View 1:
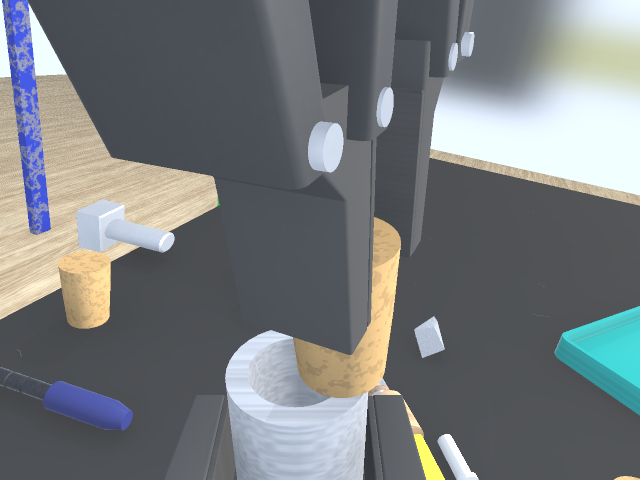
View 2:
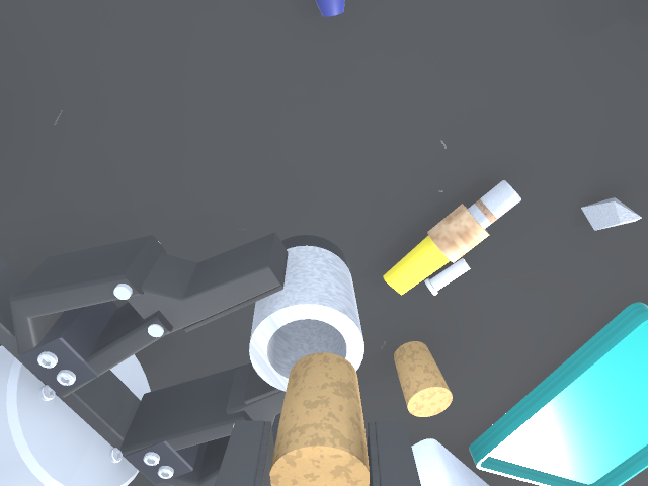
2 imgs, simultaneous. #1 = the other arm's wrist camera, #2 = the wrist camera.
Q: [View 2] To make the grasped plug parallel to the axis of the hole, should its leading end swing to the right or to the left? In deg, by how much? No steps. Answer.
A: 4° left
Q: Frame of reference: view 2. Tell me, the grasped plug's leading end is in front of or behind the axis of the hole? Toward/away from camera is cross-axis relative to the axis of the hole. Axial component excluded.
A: behind
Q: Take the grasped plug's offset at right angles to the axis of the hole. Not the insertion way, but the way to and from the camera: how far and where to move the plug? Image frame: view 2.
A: 8.9 mm closer to the camera
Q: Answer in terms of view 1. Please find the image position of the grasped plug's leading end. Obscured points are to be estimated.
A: (341, 363)
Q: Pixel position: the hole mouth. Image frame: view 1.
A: (297, 369)
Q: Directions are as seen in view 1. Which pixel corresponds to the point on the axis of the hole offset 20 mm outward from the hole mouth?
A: (295, 294)
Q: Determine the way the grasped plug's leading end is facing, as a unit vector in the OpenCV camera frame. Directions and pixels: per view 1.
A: [0.03, 0.86, 0.50]
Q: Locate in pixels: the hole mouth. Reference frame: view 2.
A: (307, 351)
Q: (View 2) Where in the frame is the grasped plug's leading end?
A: (323, 379)
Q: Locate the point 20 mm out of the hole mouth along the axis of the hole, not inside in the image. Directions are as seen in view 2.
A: (308, 405)
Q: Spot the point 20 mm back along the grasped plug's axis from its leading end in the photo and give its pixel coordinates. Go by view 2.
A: (321, 436)
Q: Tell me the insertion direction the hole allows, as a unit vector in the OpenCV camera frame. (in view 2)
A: [-0.05, -0.46, 0.89]
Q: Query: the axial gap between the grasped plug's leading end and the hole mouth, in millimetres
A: 1.8
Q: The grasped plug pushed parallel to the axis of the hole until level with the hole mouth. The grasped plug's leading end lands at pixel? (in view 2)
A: (323, 374)
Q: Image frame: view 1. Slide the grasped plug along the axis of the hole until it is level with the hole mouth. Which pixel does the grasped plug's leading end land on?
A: (341, 369)
